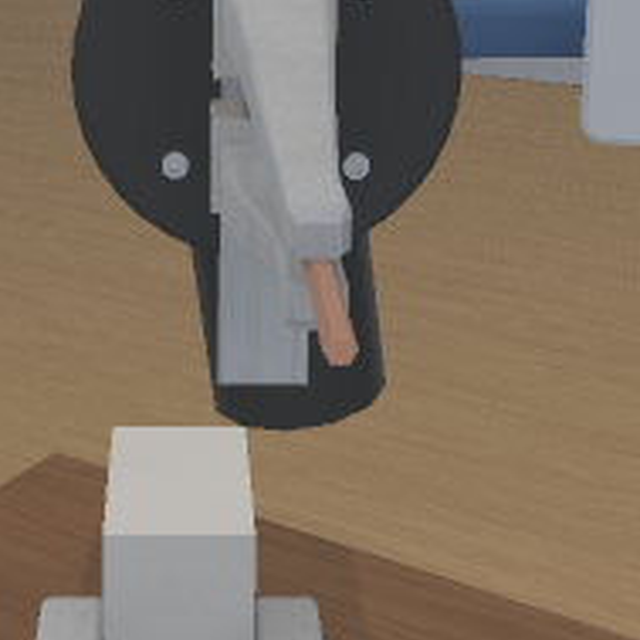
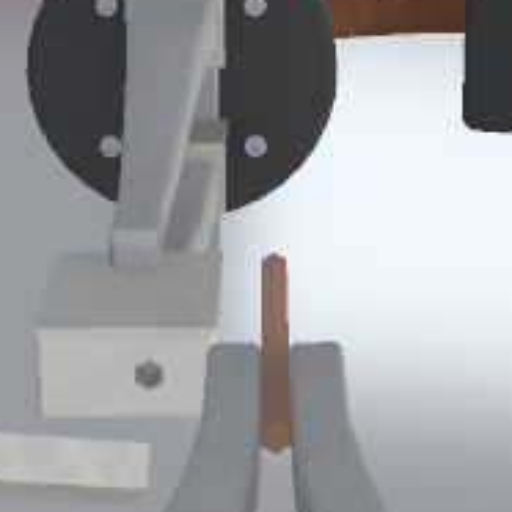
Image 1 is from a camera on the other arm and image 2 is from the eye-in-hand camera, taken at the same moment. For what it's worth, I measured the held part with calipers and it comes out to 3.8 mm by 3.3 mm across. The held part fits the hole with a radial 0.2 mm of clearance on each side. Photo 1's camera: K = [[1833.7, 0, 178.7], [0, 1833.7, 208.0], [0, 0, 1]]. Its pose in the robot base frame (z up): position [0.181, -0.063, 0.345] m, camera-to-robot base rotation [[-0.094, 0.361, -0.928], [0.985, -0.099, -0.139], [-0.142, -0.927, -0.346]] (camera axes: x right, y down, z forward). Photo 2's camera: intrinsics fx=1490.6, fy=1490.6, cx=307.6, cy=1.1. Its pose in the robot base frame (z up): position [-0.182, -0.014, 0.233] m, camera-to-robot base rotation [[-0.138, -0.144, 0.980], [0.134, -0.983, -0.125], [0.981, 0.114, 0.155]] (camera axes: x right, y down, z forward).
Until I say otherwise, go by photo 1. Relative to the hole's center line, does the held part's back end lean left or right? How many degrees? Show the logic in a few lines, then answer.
Tip at (340, 350)
30 mm back along its center line: (319, 267)
If it were straight, that would be at (319, 267)
The difference has a component of 0.0 px left
At about 8.47 px/mm, that's 0.0 / 8.47 = 0.0 mm
Its back end leans asin(0.0 / 30) = 0° that way
=> 0°

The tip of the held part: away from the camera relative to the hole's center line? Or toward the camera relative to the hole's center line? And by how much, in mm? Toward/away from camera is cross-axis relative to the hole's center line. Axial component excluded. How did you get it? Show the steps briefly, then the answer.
Photo 1: tip at (340, 350), hole at (179, 508)
Photo 2: tip at (274, 264), hole at (147, 376)
Let g be the gap along the axis, d the offset away from photo 1's camera, and s the offset to the right in photo 1
s ≈ 18.4 mm
In photo 1 it looks 15.9 mm out along the axis: 0.41 g - 0.91 d + 0.11 s = 15.9
In photo 2 it looks -16.8 mm out along the axis: 0.47 g + 0.04 d - 0.88 s = -16.8
Solving: g = 0.0 mm, d = -15.2 mm
=> toward, 15.2 mm
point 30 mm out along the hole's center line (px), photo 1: (179, 406)
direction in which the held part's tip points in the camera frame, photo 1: [0.00, 0.25, -0.97]
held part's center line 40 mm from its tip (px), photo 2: (275, 415)
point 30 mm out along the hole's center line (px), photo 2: (127, 499)
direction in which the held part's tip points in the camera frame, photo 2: [-0.03, -0.24, 0.97]
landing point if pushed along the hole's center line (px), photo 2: (274, 264)
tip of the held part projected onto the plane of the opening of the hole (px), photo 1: (340, 351)

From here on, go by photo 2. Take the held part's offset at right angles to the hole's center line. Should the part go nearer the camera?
No

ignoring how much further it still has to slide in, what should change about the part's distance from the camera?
make it farther

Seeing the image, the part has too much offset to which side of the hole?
The right
